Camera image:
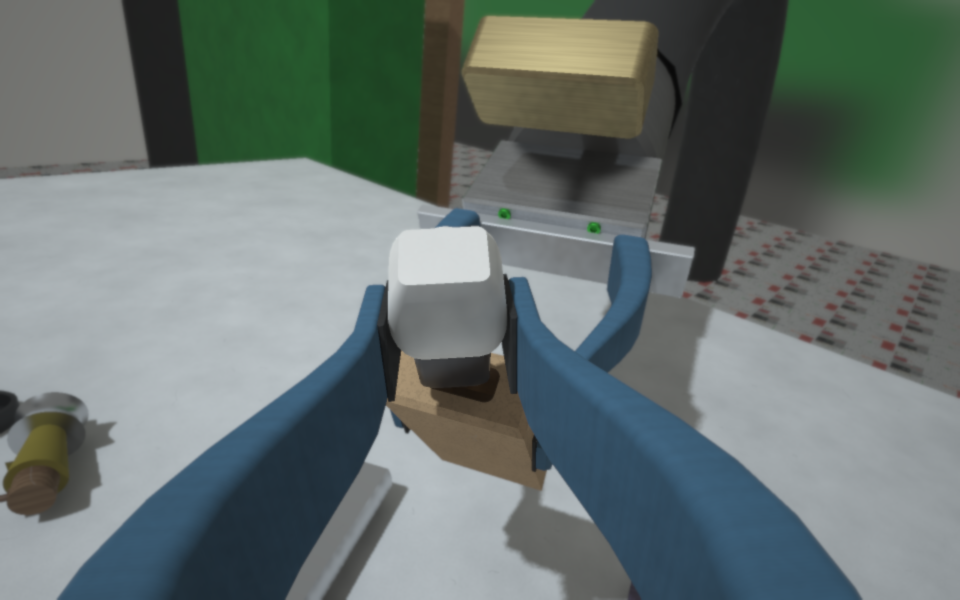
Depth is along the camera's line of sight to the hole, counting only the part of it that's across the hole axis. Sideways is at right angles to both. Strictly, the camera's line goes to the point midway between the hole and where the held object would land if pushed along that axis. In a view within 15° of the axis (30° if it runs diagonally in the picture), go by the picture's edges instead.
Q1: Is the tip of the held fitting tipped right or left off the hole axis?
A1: left
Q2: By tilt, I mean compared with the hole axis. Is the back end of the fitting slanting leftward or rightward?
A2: It slants rightward.
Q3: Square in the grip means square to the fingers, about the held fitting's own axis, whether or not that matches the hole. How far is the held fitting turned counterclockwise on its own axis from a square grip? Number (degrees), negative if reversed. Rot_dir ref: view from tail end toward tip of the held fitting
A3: 0
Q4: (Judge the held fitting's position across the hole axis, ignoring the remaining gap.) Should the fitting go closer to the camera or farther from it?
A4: Closer
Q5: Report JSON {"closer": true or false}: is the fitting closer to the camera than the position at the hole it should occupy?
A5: {"closer": false}
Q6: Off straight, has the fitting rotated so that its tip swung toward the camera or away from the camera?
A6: Away from the camera
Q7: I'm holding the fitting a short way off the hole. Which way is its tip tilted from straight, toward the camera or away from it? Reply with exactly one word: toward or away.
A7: away
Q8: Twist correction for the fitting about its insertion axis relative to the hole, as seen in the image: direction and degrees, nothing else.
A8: clockwise 22°
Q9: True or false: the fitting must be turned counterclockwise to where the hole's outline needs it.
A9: False
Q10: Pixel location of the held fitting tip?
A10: (454, 375)
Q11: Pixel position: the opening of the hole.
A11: (462, 378)
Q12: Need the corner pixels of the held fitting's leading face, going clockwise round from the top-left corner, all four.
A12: (428, 365), (480, 362), (481, 385), (428, 388)
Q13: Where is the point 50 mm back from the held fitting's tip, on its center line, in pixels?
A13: (444, 263)
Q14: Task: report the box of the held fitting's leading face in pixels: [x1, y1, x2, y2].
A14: [428, 362, 481, 388]
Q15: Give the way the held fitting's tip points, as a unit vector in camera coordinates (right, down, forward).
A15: [-0.01, 0.48, 0.88]
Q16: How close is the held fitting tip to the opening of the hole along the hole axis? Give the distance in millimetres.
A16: 1.3 mm
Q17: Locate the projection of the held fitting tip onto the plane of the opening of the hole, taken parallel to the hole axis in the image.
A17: (455, 377)
